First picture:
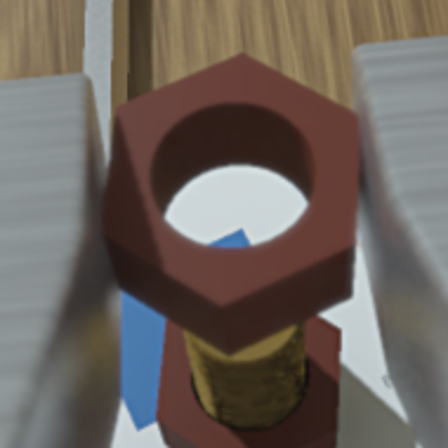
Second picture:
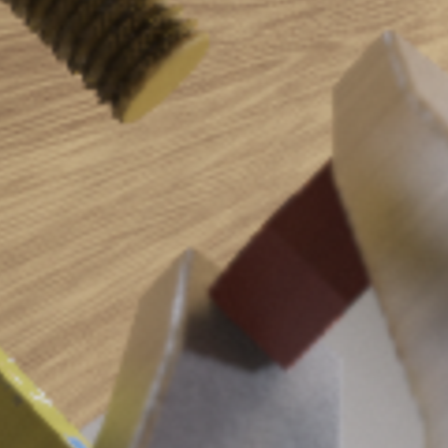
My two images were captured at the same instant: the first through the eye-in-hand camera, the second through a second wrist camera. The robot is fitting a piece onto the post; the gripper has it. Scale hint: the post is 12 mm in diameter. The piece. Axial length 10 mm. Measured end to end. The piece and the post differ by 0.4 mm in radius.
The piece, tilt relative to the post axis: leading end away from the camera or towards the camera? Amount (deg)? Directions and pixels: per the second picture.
2° towards

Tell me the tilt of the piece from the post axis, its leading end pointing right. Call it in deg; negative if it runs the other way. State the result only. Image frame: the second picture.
-1

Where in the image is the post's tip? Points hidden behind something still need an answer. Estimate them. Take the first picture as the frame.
(242, 305)

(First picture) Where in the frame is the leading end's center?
(238, 232)

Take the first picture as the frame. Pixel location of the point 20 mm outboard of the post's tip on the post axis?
(232, 215)

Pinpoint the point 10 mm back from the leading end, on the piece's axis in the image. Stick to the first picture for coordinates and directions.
(232, 174)

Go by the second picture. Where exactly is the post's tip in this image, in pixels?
(167, 81)

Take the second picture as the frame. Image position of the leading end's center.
(289, 208)

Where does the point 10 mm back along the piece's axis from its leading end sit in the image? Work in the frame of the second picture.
(367, 286)

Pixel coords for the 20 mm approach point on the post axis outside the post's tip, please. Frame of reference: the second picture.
(319, 234)

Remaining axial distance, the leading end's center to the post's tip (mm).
16.4 mm

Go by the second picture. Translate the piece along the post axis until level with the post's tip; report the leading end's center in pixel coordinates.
(165, 83)

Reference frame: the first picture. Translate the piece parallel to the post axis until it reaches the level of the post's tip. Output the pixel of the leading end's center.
(245, 304)
